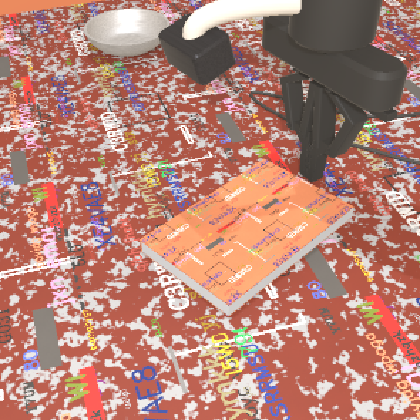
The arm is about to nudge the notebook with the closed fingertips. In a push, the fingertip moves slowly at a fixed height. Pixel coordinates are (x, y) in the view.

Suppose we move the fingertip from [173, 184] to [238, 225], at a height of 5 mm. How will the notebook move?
It slides along with almost no turn.

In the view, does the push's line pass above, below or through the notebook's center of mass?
Through it

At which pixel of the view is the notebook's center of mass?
[248, 228]
